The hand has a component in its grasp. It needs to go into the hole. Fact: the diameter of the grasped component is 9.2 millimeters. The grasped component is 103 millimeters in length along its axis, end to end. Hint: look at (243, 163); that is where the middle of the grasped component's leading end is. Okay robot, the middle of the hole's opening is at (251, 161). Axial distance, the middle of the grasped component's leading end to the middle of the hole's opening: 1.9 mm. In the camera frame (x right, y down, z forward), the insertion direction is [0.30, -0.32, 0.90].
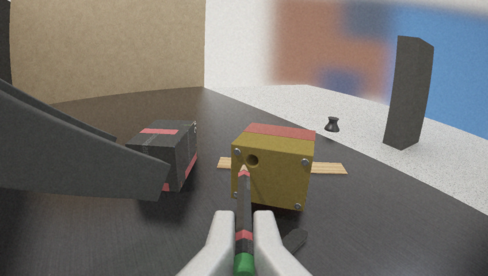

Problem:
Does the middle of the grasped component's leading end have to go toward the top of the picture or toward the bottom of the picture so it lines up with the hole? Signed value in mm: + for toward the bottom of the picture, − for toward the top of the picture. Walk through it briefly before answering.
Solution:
Leading end at (243, 163), hole at (251, 161)
Gap along the axis ≈ 1.9 mm
Pushed straight in, it lands at (244, 162)
Its miss has a component of 2.5 px toward the bottom of the picture
Scale that way ≈ 1.17 px/mm
Offset = 2.5 / 1.17 = 2.1 mm
Answer: -2.1

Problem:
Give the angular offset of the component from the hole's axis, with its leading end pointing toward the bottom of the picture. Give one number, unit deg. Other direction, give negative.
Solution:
-1

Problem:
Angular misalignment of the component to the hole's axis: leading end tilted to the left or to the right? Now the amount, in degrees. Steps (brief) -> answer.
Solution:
Leading end at (243, 163)
50 mm back along its center line: (243, 202)
If it were straight, that would be at (218, 198)
The difference has a component of 24.1 px to the right
At about 1.62 px/mm, that's 24.1 / 1.62 = 14.9 mm
Its tail end leans asin(14.9 / 50) = 17° that way, so its leading end points to the left
Answer: Left, 17°

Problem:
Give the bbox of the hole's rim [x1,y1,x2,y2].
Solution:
[245, 155, 258, 166]

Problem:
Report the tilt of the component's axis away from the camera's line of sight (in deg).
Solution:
27°
